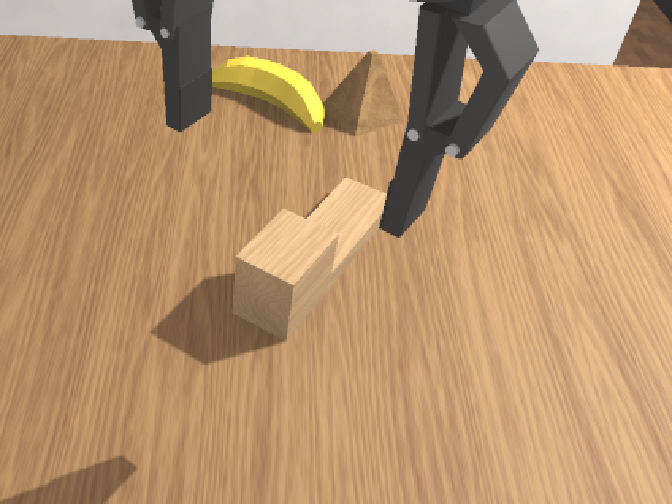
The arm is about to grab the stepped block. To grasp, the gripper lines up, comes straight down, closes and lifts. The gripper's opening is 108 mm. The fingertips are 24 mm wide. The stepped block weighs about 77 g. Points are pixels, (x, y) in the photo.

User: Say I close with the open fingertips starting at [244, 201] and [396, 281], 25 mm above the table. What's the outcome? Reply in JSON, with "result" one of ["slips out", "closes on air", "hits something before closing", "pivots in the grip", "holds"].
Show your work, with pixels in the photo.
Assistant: Way in: clear.
The fingers overlap it by 21 mm from their tips.
Width at the pads: 36 mm
Once gripped, the pads press on it head-on.
Weight: about 77 g
Center of mass: [304, 257], 1 mm horizontally from the middle of where it's gripped
The pads can hold that.
Answer: {"result": "holds"}
